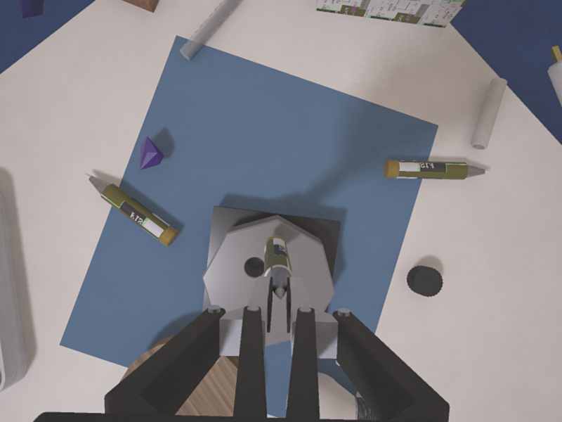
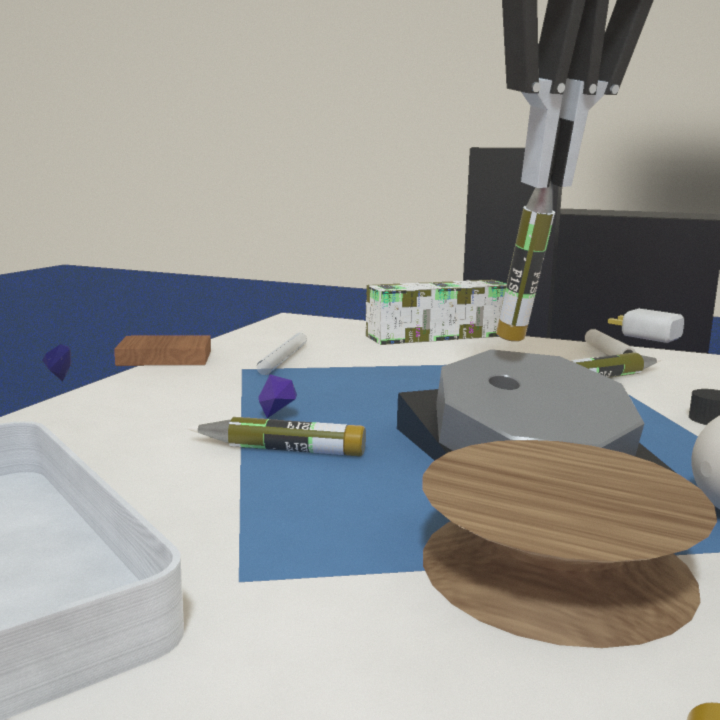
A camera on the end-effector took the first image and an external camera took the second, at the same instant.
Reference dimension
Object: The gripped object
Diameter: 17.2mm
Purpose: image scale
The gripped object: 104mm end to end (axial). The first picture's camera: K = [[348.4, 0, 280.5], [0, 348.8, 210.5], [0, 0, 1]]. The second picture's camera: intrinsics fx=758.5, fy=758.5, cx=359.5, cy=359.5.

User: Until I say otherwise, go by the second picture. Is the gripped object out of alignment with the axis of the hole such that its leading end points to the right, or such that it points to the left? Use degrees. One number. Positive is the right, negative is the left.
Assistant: -2
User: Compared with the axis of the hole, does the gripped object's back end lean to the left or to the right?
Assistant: right
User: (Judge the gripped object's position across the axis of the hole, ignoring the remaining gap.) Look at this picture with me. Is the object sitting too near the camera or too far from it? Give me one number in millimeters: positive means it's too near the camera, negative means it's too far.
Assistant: -28.9 mm
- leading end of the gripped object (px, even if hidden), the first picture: (275, 245)
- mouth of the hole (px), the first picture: (254, 267)
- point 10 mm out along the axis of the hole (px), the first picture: (253, 271)
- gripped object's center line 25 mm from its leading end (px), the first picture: (276, 254)
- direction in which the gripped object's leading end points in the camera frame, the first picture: [-0.04, -0.15, 0.99]
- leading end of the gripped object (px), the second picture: (510, 336)
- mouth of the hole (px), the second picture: (504, 381)
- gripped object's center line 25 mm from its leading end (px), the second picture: (519, 297)
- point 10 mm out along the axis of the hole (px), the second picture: (507, 366)
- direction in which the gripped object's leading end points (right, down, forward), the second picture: [-0.12, 0.89, 0.43]
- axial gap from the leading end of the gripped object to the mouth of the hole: 16.5 mm
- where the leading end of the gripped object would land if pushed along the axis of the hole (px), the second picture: (505, 361)
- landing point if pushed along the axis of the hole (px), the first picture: (275, 241)
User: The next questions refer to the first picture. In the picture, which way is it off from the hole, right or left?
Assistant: right
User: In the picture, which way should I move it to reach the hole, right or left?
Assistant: left
